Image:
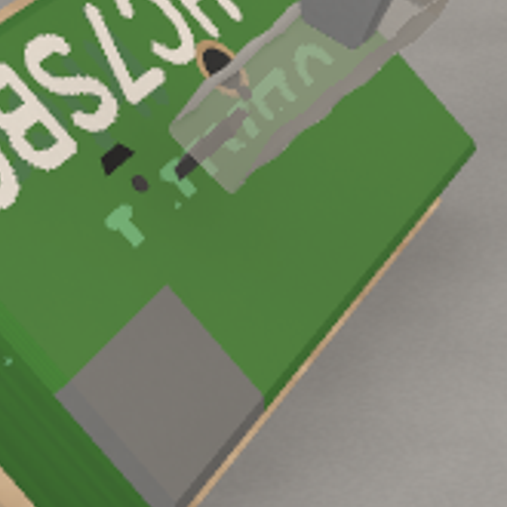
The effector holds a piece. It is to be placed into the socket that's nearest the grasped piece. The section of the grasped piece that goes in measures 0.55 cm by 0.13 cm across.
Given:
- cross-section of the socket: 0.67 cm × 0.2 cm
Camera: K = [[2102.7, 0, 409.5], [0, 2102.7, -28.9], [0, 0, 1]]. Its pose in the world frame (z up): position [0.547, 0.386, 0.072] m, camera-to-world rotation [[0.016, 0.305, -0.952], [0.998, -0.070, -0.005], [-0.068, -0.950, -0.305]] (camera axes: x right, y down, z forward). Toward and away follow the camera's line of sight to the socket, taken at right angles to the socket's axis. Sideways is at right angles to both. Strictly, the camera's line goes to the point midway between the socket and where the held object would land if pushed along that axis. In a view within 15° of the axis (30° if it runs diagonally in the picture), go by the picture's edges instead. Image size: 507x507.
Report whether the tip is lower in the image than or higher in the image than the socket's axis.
Lower
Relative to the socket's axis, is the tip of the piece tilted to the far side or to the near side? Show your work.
If it were straight, the piece would be seen about 55° from end-on
It's seen about 58° from end-on
Its back end leans 58 - 55 = 3° to the far side, so its tip points to the near side
Answer: Near side
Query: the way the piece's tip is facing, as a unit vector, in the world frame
[-0.22, -0.74, -0.64]
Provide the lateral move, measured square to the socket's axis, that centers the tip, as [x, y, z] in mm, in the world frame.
[3.5, -5.0, 4.1]
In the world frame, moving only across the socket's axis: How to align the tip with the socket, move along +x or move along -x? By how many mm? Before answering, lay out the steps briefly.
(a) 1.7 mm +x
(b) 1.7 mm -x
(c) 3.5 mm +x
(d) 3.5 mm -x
Move toward the bottom of the picture ≈ -5.4 mm, along [0.23, 0.60, -0.77]
Move to the far side ≈ -5.1 mm, along [-0.93, 0.36, 0.00]
x: -5.4 × 0.23 + -5.1 × -0.93 = 3.5 mm
Answer: c
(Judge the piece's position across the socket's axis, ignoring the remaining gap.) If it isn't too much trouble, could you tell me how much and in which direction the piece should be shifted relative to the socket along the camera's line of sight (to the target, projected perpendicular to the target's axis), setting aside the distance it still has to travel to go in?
5.1 mm toward the camera
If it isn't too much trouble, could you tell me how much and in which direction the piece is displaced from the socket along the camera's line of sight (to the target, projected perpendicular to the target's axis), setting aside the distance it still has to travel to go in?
5.1 mm away from the camera
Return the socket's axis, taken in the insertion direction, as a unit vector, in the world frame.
[-0.27, -0.72, -0.64]
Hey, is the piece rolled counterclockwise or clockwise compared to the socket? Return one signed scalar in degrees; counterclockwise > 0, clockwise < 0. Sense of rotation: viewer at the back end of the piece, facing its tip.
7
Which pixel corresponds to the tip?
[183, 165]
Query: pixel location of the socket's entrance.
[115, 157]
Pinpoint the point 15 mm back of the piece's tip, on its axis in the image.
[276, 86]
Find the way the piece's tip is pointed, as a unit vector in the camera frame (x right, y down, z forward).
[-0.69, 0.59, 0.41]
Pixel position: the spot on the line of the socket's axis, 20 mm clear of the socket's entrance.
[236, 52]
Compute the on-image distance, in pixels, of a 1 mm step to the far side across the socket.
5.7
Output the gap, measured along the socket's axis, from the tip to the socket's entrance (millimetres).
2.3
